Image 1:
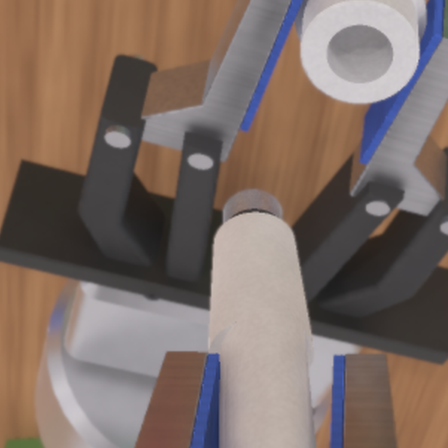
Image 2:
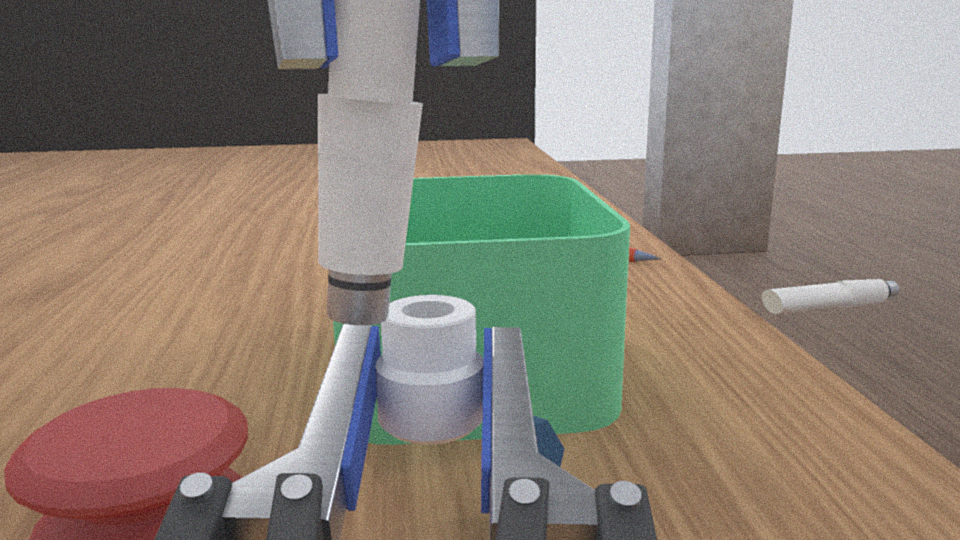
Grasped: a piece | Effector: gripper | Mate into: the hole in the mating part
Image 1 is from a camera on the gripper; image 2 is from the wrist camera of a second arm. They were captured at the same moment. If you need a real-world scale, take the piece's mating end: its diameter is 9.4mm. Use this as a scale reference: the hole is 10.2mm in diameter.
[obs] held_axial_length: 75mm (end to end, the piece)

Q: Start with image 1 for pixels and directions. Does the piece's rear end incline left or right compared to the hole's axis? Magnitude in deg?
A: right, 6 deg
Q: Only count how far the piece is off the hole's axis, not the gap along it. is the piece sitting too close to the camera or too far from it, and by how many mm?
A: too far from the camera, 25.1 mm
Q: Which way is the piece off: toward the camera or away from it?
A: Away from the camera, 25.1 mm.
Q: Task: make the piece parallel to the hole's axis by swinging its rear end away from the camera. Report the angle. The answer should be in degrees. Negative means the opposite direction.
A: 1
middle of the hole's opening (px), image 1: [359, 54]
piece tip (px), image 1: [252, 211]
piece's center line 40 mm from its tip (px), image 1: [263, 394]
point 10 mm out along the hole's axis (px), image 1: [359, 90]
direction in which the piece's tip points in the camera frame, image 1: [-0.11, -0.66, 0.75]
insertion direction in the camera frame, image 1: [0.01, -0.67, 0.74]
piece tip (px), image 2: [357, 316]
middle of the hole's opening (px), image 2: [428, 309]
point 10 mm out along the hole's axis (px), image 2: [426, 258]
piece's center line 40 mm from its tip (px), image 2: [374, 45]
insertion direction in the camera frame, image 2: [0.01, 0.96, 0.28]
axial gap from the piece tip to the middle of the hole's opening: 8.7 mm
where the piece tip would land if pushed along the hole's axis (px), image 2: [360, 368]
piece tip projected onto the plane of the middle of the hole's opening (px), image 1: [256, 178]
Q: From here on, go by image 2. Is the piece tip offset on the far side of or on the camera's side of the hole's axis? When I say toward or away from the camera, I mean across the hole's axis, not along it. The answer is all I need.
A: camera's side
